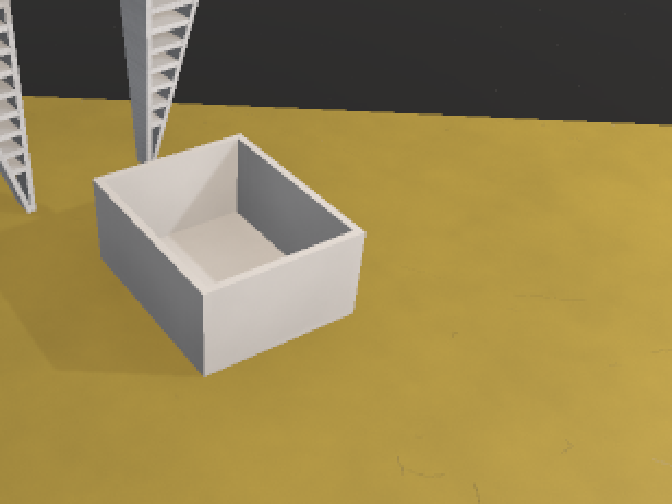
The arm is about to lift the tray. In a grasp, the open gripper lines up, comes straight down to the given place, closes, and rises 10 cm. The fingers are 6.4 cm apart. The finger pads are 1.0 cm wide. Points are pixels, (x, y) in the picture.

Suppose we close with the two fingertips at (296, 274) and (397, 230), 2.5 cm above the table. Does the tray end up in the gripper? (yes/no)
yes
